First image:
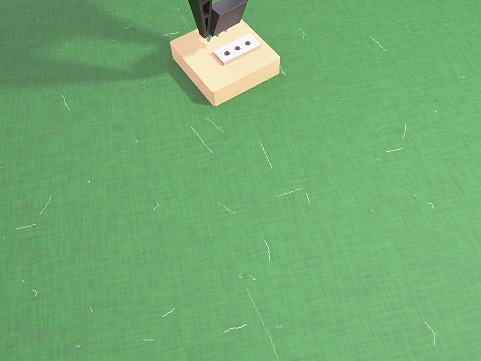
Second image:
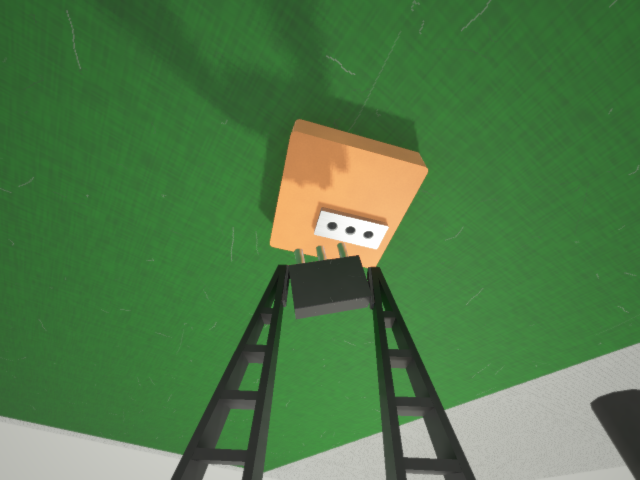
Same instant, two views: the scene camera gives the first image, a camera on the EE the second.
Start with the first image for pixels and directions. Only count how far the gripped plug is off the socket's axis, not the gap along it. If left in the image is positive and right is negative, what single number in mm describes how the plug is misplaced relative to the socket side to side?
+17.1 mm
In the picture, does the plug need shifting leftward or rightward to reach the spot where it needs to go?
It needs shifting rightward.
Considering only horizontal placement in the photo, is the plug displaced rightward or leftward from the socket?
It's displaced leftward.
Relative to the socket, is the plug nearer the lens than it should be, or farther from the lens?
Nearer
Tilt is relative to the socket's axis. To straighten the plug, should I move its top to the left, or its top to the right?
Top to the left
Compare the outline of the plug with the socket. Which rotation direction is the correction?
Clockwise
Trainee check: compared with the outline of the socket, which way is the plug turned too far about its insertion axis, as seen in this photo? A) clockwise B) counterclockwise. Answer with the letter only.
B
